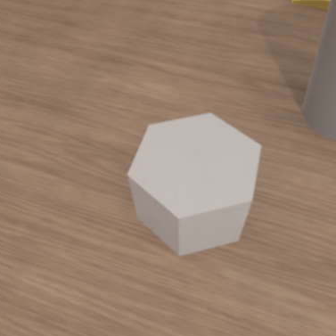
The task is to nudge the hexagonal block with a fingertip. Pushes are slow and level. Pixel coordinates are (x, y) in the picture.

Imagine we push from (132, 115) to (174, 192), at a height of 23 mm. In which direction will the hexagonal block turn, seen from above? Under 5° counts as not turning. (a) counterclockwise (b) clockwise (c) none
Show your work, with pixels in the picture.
In the picture, it goes mostly down.
The center of mass is at (194, 184).
The push's line passes left of the center of mass.
Pushing down, left of the center of mass, turns it counterclockwise.
Answer: a
